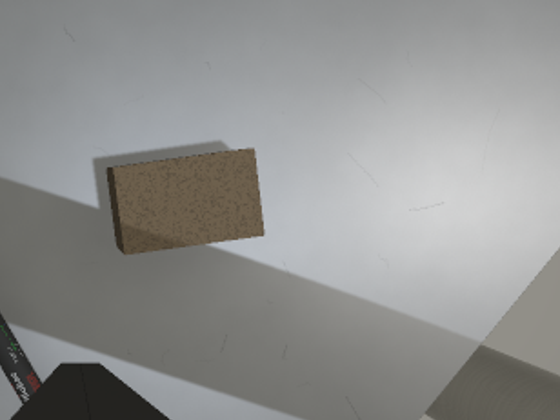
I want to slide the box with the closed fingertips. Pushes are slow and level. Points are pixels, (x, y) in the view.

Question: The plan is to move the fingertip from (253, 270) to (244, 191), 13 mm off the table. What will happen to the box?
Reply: It slides, and turns counterclockwise by about 30° (seen from above).
